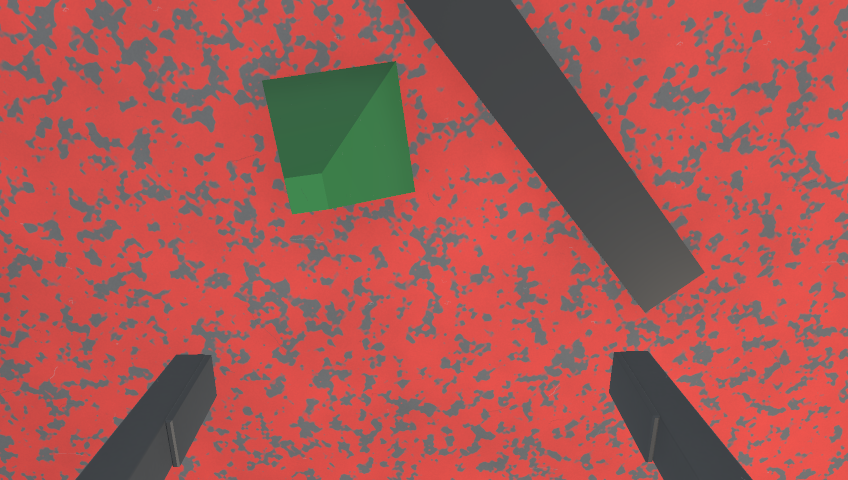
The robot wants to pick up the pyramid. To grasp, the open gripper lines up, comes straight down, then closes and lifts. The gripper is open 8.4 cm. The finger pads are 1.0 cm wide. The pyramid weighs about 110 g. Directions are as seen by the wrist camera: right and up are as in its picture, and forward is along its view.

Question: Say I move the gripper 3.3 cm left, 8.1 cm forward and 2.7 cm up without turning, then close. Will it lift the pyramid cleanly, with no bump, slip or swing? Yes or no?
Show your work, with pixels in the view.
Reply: Open fingertips: (202, 245) and (444, 244)
Their height above the table: 6.9 cm
Way in: clear.
Between the pads: nothing. They close 0.7 cm to the side of it.
Answer: No

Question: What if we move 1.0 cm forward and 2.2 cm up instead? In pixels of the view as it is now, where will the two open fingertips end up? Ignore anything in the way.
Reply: (230, 270) and (597, 268)

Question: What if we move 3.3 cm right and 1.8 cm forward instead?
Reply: (378, 358) and (724, 355)
